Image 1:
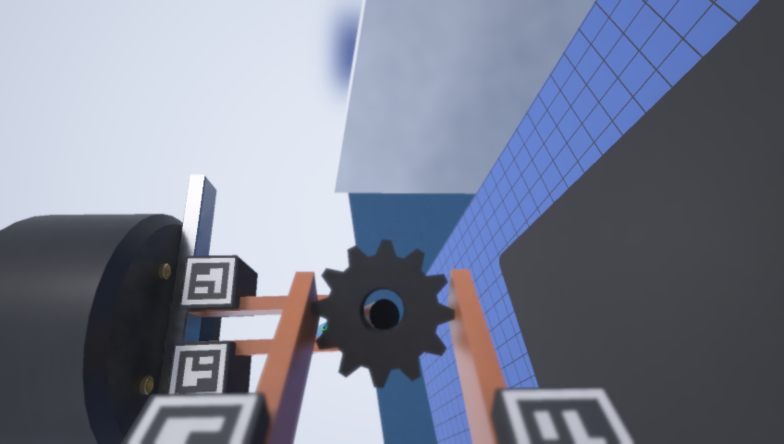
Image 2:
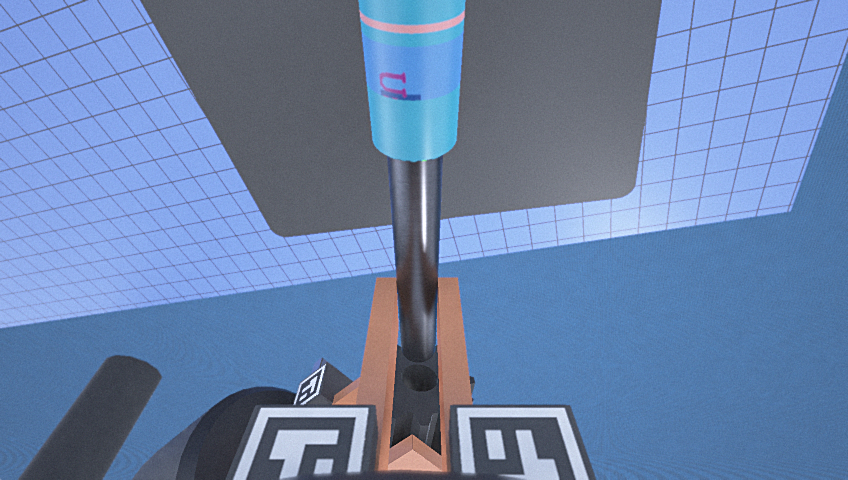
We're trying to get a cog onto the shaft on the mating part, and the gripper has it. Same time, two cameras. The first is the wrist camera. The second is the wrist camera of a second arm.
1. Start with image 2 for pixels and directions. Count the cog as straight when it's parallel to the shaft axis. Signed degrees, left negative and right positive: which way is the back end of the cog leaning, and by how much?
-9°
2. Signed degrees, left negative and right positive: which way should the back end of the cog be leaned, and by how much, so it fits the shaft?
+9°
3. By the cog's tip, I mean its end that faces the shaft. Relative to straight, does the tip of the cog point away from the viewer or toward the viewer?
away
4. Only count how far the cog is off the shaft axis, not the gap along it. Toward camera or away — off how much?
4 mm toward the camera.
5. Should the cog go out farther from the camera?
Yes
